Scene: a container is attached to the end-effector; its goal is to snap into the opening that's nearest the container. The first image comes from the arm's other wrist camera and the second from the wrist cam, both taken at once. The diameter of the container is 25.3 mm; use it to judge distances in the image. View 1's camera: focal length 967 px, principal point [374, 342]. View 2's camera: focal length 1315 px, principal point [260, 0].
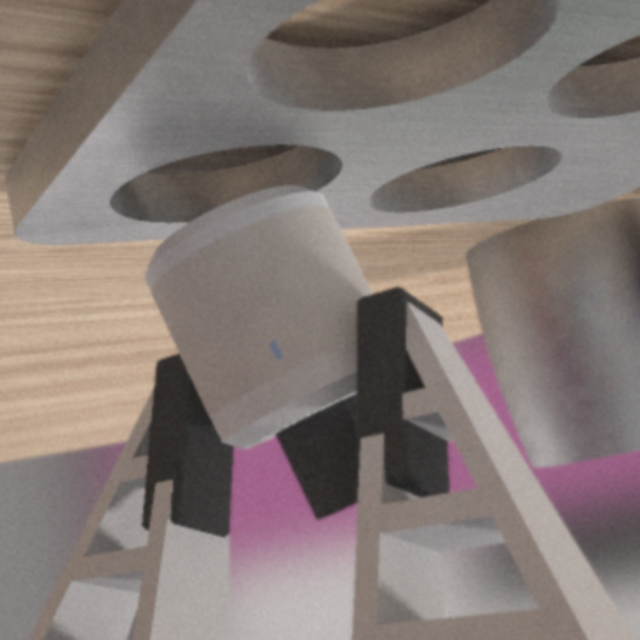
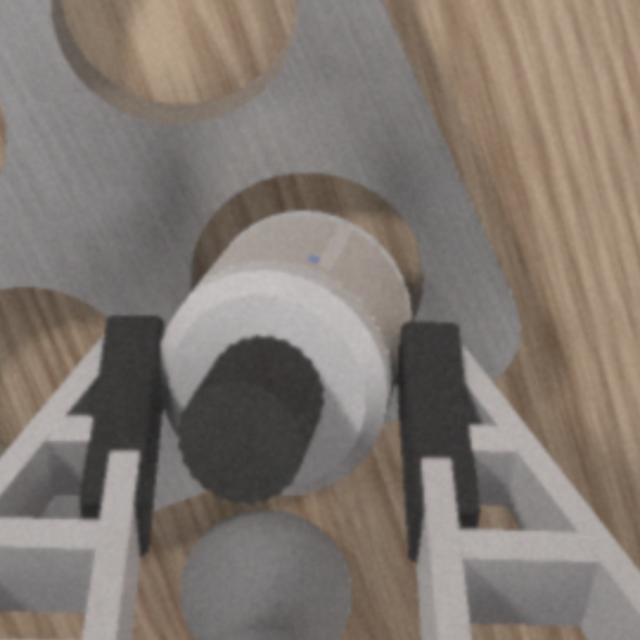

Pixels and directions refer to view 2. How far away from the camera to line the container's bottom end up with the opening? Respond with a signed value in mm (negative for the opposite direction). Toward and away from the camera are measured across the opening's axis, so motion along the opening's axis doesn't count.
-0.6

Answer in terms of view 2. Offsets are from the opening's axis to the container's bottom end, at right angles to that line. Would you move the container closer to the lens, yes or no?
Yes

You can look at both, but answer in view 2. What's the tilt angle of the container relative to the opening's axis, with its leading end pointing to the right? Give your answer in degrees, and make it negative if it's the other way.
11

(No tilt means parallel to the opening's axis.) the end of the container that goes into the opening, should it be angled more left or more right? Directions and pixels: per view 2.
left

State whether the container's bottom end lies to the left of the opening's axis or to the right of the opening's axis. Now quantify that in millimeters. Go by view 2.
0.6 mm right

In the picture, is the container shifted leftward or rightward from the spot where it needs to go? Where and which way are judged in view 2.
It's shifted rightward.

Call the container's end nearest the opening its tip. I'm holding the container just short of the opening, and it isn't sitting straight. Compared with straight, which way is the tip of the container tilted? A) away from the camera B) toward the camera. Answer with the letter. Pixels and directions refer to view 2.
A
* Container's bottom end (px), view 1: [229, 226]
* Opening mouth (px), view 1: [228, 187]
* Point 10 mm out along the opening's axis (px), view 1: [243, 261]
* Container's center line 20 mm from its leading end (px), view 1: [296, 364]
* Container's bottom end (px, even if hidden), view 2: [312, 304]
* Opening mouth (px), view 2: [306, 280]
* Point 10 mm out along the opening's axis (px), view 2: [307, 319]
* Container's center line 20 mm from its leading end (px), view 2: [279, 367]
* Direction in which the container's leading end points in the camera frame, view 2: [0.22, -0.12, 0.97]
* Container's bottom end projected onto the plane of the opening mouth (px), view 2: [311, 284]
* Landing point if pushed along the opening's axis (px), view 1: [221, 188]

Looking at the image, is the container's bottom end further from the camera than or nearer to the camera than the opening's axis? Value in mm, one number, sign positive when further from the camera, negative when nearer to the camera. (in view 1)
-0.1

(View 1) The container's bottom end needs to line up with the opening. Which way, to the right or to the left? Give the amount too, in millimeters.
0.9 mm right

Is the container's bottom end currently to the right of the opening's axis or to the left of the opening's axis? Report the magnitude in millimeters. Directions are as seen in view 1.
0.9 mm left

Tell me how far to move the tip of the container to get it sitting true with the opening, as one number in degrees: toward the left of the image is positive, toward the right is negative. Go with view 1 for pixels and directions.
-14°
